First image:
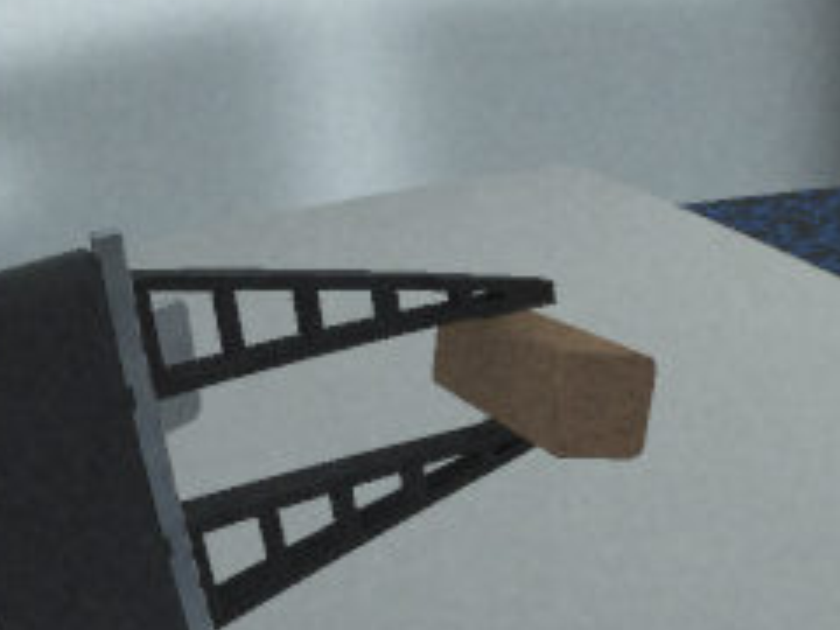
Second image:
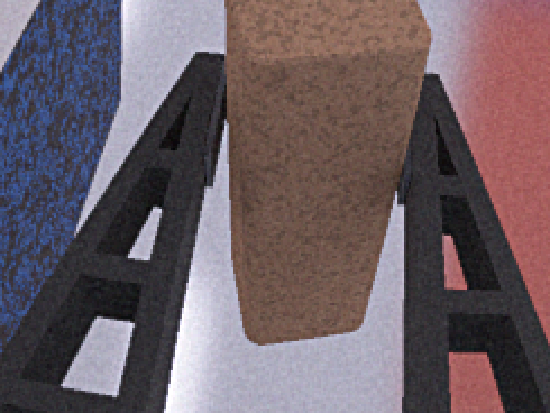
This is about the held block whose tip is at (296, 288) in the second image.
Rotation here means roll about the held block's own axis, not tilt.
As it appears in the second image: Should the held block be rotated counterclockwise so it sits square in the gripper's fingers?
No
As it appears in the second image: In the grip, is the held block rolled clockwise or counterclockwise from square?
Counterclockwise
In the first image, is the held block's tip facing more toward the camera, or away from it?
Toward
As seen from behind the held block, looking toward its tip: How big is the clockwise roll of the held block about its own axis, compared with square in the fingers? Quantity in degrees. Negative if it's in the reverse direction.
-15.3
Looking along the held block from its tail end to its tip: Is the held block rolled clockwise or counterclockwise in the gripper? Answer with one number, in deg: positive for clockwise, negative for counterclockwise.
-15.3
